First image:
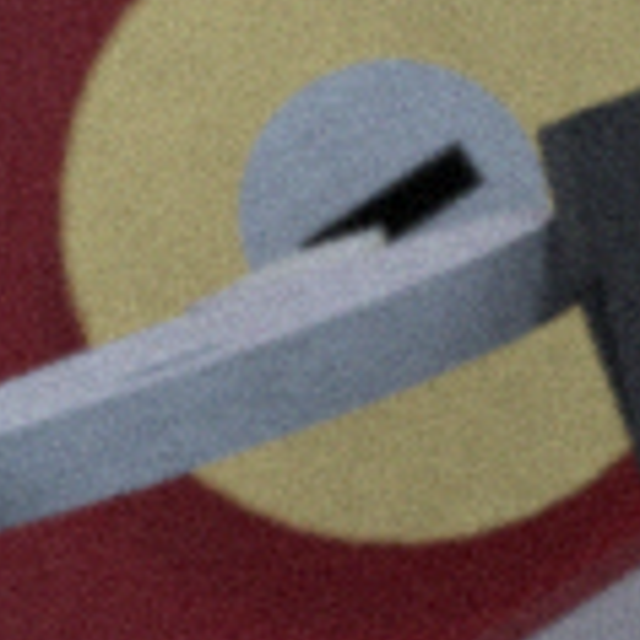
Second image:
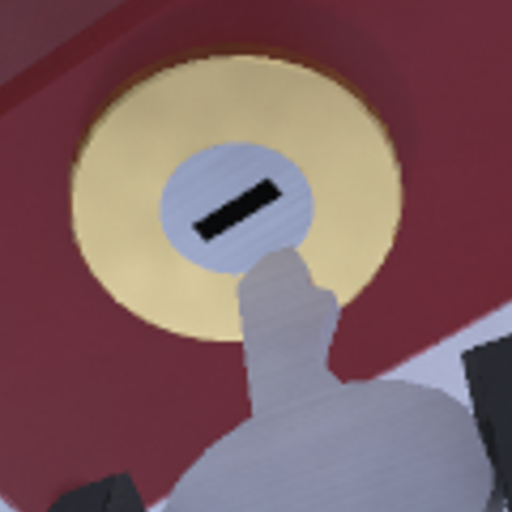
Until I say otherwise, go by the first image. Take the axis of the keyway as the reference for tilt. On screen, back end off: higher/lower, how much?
Lower, 2°
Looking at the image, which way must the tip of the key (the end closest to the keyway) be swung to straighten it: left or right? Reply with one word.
left
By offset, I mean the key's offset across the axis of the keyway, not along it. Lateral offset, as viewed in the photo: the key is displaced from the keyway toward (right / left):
Left
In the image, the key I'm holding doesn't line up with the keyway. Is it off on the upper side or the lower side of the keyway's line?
lower
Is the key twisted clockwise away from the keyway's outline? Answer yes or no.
Yes
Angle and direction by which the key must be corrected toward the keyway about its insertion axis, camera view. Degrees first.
14° counterclockwise
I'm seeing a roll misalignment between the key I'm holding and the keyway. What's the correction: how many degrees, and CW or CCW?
14° CCW
